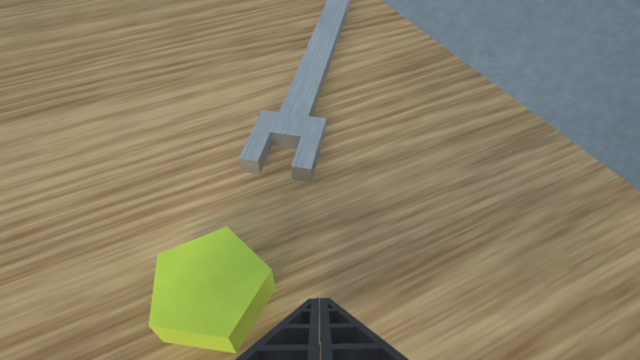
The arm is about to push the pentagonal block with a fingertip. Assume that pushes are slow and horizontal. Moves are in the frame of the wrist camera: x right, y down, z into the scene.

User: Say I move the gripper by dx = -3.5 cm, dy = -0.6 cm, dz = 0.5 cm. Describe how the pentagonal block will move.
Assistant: It slides along with almost no turn.
